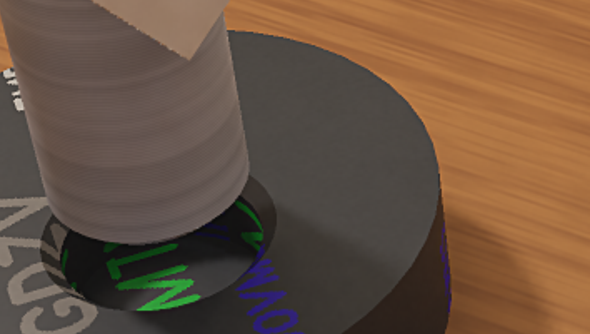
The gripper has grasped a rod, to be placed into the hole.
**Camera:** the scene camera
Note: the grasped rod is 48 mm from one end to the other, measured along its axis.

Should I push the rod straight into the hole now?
Yes. It's lined up and straight, so push it straight in.
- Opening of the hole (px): (159, 231)
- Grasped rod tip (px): (150, 190)
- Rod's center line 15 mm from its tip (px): (127, 77)
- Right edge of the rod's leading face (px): (231, 174)
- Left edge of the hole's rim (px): (57, 252)
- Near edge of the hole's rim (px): (173, 295)
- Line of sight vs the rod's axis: 51.3°
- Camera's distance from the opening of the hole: 24.0 cm
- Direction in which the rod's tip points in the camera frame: [0.02, 0.74, 0.67]
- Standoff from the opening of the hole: 0.0057 m
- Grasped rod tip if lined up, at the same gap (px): (150, 190)
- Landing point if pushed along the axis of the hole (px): (159, 230)
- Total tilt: 0.9°
